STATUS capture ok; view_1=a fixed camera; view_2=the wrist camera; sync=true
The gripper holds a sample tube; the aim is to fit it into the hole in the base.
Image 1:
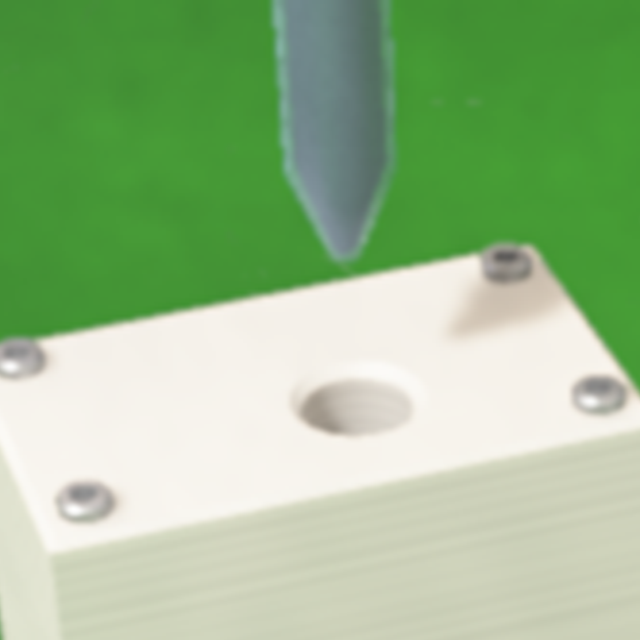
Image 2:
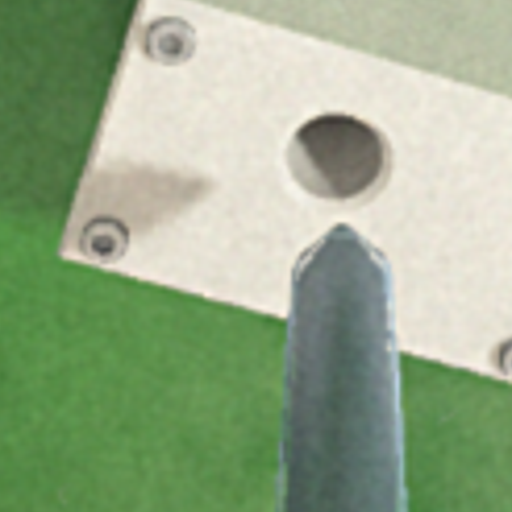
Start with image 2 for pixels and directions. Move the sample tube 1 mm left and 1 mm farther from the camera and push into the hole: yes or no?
Yes. It's already straight, so go ahead.
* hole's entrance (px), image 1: [357, 398]
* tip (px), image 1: [344, 254]
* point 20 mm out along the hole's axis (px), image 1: [349, 245]
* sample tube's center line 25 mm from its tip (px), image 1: [334, 46]
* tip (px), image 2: [342, 233]
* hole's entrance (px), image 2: [334, 161]
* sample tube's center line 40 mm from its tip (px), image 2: [341, 445]
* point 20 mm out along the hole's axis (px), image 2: [333, 239]
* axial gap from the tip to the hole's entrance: 19 mm
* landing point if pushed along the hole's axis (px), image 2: [342, 158]
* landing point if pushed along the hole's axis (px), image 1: [352, 403]
